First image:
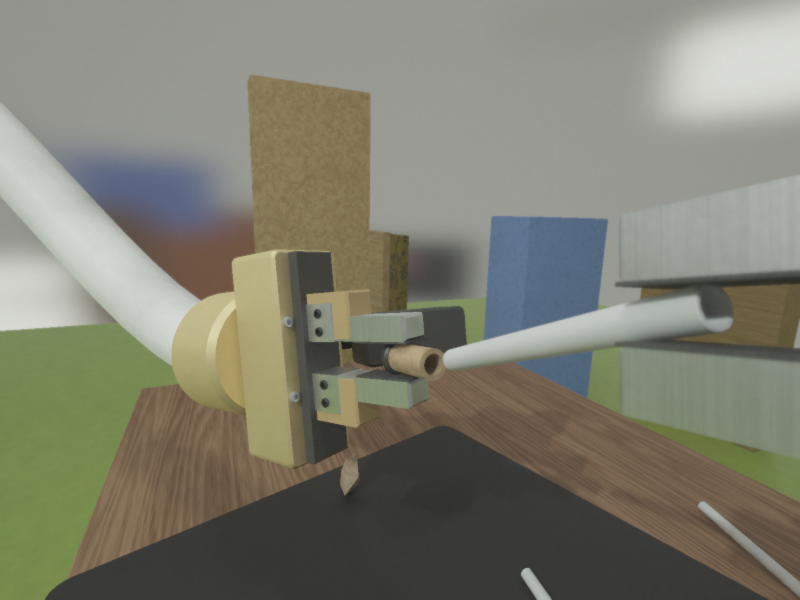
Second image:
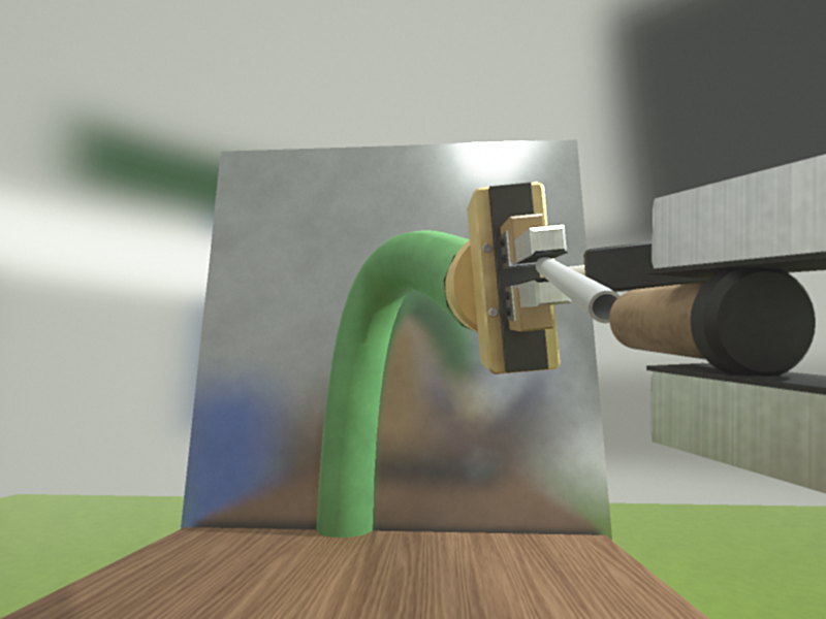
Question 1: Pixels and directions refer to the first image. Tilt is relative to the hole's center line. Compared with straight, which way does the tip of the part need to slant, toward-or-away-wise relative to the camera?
Toward the camera
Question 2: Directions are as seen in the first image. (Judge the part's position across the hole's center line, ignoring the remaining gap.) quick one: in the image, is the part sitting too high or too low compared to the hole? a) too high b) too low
a
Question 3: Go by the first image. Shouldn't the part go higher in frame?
No
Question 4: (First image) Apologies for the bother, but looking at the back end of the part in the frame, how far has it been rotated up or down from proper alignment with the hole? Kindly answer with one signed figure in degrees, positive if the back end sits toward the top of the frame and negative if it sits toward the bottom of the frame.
+8.9°
